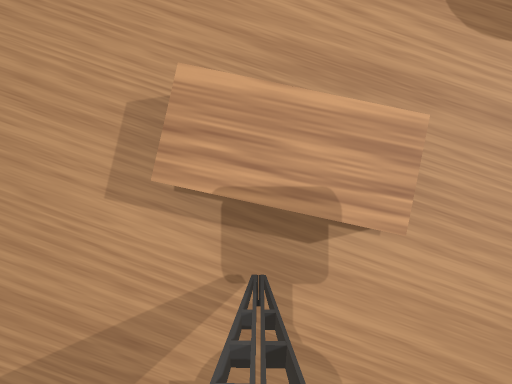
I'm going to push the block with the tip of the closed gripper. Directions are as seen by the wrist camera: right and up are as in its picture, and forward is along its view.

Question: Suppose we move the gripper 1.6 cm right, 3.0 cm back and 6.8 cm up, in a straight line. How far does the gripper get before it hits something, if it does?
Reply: About 3.7 cm

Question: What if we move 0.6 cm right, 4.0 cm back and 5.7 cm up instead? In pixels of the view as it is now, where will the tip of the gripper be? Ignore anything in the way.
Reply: (276, 152)

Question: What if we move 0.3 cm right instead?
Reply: (264, 279)
